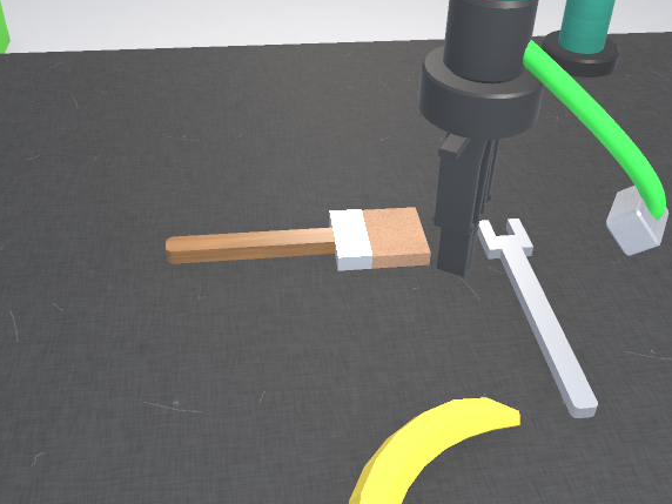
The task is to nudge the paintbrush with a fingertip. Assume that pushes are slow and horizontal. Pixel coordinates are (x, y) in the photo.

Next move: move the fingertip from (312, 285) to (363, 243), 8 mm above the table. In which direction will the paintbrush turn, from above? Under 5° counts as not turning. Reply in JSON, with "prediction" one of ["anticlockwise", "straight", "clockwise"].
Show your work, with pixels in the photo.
In the photo, it goes mostly right.
The center of mass is at (331, 240).
The push's line passes below the center of mass.
Pushing right, below the center of mass, turns it counterclockwise.
Answer: {"prediction": "anticlockwise"}
